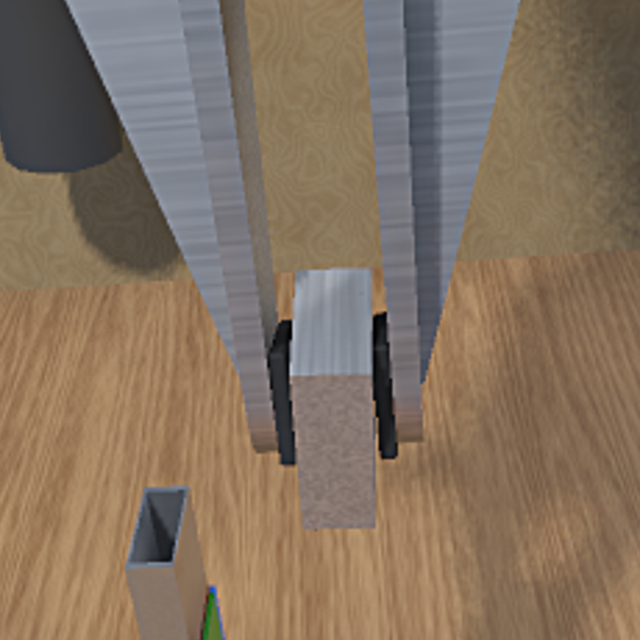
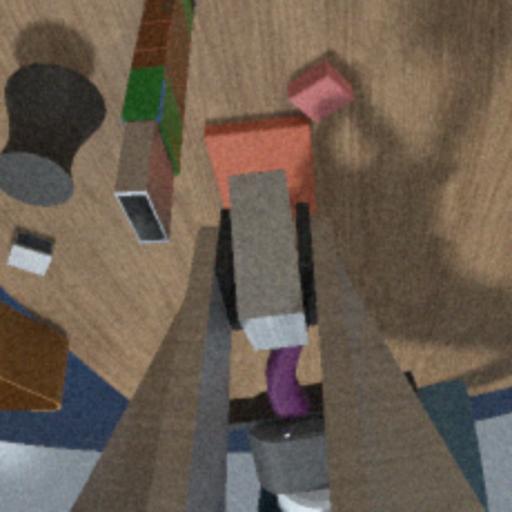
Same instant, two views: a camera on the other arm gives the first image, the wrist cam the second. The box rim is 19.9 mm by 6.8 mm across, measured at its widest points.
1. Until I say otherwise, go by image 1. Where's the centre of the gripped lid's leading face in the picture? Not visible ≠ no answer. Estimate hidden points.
(340, 474)

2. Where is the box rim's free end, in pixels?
(158, 525)

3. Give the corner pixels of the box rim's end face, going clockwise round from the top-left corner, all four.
(144, 487), (189, 485), (173, 566), (124, 569)

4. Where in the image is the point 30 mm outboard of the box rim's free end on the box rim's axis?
(119, 336)

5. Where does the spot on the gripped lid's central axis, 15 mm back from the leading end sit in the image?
(336, 392)

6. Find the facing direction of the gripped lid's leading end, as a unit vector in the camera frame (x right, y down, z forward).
[0.02, 0.65, 0.76]

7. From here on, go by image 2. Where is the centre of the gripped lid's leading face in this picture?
(263, 201)

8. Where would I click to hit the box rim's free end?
(142, 219)

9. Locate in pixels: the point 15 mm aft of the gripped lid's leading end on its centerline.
(270, 271)

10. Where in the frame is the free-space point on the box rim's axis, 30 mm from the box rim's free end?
(130, 349)

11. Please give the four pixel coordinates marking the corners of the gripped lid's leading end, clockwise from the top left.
(228, 174), (285, 167), (292, 222), (244, 228)

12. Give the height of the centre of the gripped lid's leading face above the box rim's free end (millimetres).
2.6

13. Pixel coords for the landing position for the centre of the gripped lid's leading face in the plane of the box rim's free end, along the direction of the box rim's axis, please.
(262, 190)

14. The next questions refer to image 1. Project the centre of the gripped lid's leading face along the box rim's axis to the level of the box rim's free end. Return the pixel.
(341, 489)

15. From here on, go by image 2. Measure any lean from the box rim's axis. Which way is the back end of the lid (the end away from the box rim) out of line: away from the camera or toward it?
Away from the camera

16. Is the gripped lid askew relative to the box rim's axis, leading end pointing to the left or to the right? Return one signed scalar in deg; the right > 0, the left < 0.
-4

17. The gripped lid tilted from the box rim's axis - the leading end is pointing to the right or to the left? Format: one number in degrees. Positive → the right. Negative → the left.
-4

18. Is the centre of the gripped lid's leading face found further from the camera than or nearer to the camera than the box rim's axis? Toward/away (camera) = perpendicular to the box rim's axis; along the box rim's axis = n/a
Nearer

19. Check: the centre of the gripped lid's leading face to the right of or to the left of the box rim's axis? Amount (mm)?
24.4 mm right

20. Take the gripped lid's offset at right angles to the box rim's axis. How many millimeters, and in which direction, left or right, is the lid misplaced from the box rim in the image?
24.4 mm, right

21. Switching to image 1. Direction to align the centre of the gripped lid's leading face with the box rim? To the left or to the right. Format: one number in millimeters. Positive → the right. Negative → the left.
-27.2
